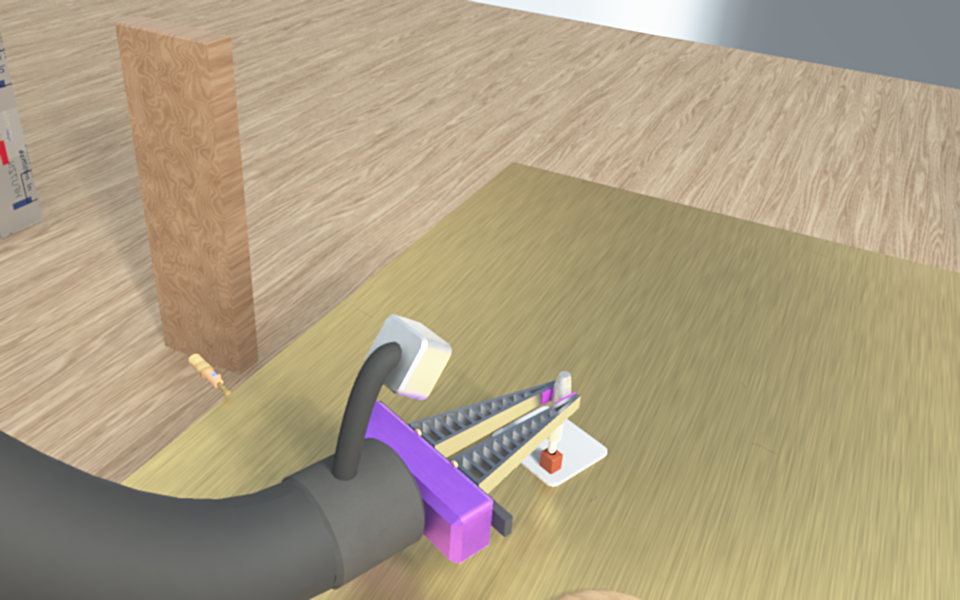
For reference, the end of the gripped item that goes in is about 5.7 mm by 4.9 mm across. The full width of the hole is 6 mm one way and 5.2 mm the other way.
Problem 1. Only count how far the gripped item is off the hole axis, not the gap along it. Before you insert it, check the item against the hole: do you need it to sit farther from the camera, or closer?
Farther
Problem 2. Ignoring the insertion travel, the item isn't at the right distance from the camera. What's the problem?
It's too close to the camera.
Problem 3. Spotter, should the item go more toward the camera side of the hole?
No
